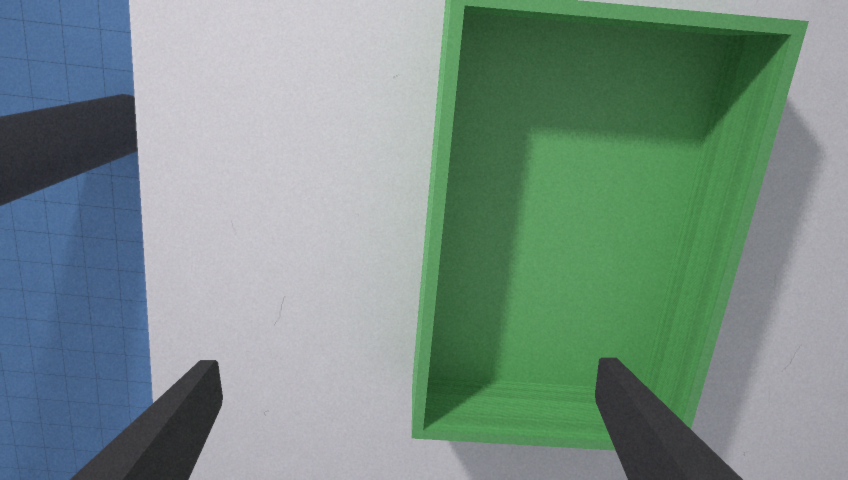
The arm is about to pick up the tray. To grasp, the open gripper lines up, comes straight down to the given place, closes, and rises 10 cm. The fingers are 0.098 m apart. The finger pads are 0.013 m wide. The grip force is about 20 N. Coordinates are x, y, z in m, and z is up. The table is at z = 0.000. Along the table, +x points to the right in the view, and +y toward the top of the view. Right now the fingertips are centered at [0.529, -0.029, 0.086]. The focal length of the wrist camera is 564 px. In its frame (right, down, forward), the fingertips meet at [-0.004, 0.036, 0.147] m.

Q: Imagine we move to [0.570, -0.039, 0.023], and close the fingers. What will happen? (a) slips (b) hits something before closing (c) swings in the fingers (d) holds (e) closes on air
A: d

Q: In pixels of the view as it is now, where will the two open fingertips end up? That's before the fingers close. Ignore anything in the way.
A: [390, 306] and [653, 305]

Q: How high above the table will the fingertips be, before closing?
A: 0.023 m
